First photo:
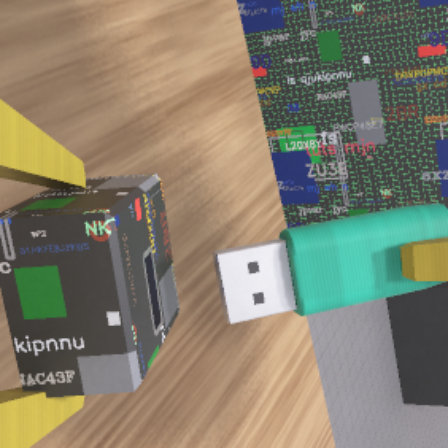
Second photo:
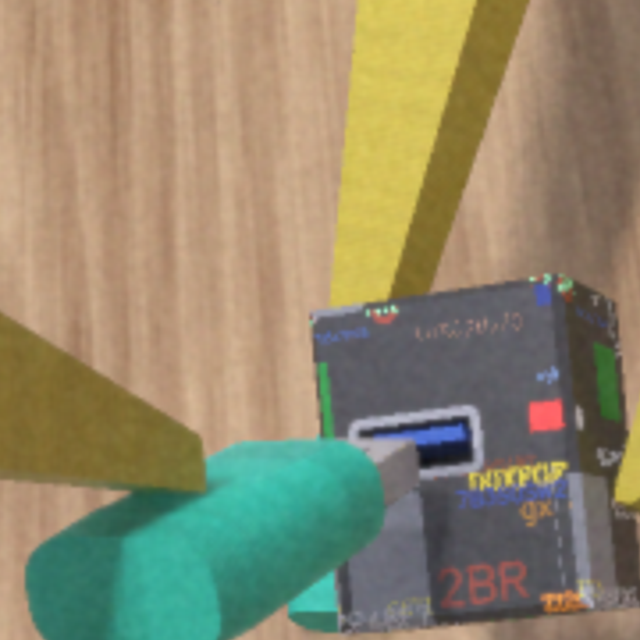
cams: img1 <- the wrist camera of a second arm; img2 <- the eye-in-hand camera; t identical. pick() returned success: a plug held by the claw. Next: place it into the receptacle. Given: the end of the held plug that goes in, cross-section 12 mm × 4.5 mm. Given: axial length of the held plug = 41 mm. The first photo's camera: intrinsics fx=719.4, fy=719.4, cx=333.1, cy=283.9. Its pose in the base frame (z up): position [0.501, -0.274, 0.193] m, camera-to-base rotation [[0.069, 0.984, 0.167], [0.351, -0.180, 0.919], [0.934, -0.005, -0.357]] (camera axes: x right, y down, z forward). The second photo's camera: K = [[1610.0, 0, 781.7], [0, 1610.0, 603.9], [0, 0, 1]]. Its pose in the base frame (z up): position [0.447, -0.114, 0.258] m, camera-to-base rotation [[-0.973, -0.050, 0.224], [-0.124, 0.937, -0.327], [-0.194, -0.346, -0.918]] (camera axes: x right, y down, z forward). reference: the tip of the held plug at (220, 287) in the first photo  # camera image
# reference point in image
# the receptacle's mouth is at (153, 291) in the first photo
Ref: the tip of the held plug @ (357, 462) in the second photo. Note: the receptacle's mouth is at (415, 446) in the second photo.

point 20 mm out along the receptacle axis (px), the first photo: (274, 282)
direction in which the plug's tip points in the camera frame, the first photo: [-0.94, 0.20, -0.27]
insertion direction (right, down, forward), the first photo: [-1.00, 0.07, 0.00]
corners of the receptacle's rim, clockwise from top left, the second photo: (356, 429), (470, 414), (475, 463), (361, 477)
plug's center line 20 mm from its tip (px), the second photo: (260, 518)
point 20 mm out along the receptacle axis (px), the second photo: (312, 427)
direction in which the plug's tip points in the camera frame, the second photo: [0.14, -0.31, 0.94]
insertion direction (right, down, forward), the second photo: [0.23, -0.01, 0.97]
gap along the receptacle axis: 10.6 mm
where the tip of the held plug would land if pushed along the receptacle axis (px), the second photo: (408, 469)
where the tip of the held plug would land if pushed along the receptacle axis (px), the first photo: (156, 292)

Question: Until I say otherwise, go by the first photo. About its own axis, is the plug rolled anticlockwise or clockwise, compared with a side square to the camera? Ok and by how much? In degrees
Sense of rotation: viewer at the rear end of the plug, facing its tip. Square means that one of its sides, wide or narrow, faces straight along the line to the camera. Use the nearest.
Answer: 11 deg anticlockwise

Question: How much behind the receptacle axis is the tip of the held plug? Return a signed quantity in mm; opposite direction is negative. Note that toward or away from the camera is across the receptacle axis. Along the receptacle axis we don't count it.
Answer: +2.4

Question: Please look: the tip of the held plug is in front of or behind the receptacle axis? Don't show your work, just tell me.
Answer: behind

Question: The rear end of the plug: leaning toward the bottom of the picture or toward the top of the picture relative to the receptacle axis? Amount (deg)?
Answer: 8 deg up

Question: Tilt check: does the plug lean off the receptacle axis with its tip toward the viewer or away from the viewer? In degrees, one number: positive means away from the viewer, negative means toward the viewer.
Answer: -16

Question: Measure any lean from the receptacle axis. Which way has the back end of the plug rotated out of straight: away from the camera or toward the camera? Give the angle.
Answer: Away from the camera, 16°

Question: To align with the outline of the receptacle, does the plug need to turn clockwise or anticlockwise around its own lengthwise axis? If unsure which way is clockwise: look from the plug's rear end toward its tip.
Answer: anticlockwise

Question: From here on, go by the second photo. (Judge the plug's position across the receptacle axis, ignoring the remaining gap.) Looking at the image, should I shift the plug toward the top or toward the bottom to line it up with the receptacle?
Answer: Shift it toward the top of the image.

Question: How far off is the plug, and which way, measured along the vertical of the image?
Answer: 2.4 mm toward the bottom
